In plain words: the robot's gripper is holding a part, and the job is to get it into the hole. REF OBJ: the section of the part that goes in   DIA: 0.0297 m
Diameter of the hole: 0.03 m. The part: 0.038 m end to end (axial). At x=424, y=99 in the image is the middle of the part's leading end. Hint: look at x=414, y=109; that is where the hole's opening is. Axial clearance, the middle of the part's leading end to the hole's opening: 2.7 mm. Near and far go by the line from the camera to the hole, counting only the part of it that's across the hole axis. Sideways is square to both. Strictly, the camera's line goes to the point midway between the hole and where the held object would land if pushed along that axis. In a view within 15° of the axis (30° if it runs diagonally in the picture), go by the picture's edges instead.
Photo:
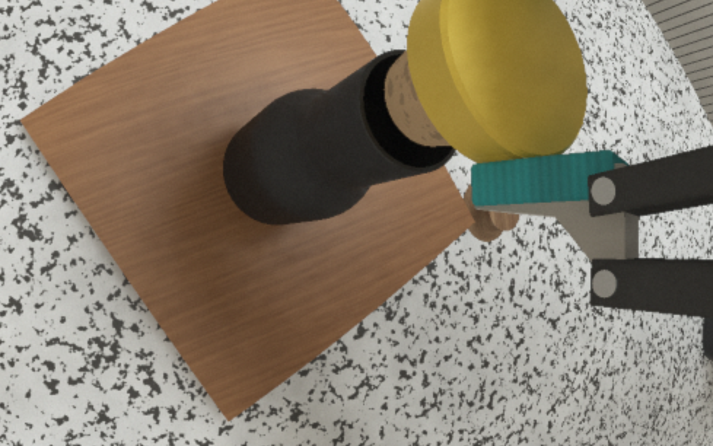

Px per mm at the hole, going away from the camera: 3.0
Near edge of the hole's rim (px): x=370, y=129
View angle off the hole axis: 36.5 degrees
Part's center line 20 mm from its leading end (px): x=472, y=78

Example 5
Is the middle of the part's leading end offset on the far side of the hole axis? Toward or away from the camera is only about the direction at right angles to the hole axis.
Yes

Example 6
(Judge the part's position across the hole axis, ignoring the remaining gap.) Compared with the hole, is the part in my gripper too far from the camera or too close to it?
It's too far from the camera.
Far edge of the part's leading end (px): x=455, y=85
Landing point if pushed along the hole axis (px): x=419, y=101
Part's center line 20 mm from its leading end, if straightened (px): x=472, y=78

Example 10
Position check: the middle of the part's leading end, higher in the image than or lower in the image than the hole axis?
Higher

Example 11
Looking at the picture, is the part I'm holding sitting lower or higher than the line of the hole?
higher
